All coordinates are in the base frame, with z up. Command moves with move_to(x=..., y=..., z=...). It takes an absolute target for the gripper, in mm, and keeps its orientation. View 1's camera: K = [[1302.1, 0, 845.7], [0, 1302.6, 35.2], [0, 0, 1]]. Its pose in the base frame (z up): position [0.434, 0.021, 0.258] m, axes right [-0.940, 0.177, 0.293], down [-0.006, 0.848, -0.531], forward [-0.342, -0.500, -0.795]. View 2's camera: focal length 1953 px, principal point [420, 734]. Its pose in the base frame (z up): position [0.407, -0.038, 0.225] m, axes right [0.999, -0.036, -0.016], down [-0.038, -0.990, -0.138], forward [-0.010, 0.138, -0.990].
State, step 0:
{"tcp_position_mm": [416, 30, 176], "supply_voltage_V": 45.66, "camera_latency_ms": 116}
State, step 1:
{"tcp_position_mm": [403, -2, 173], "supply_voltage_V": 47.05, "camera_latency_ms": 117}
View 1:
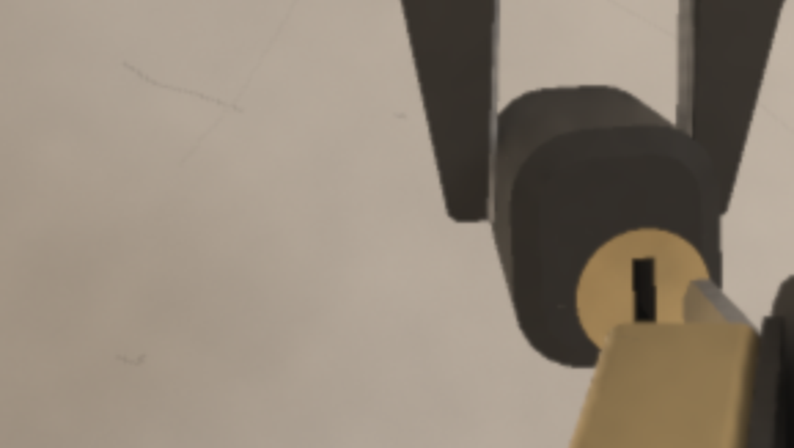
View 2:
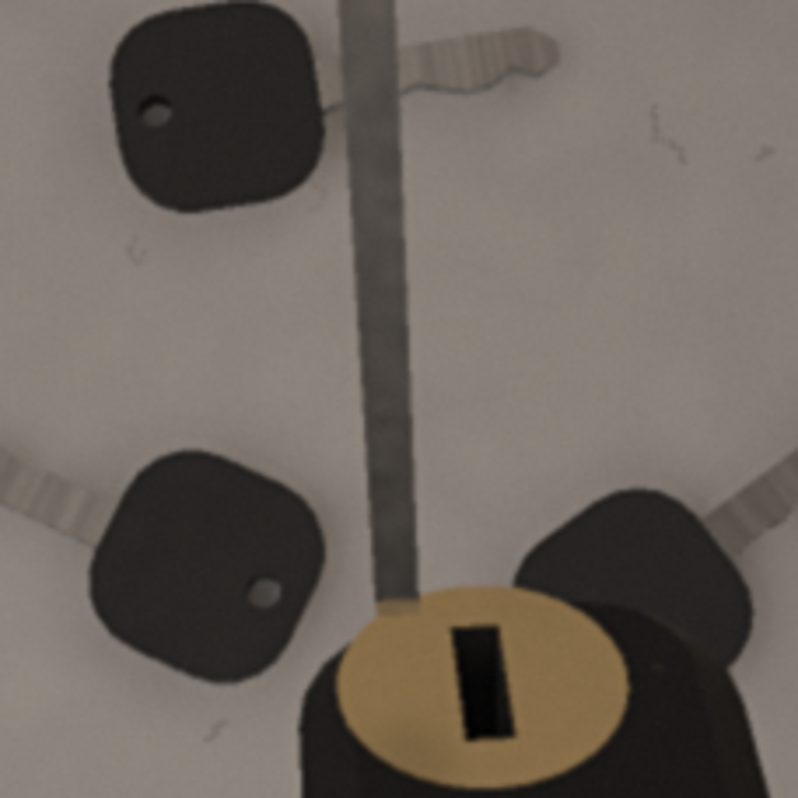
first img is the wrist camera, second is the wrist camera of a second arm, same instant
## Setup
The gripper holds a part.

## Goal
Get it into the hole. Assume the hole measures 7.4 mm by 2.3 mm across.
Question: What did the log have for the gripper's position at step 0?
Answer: [416, 30, 176]
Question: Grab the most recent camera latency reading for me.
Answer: 117 ms
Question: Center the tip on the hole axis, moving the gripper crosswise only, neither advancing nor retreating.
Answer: move_to(x=407, y=-2, z=173)
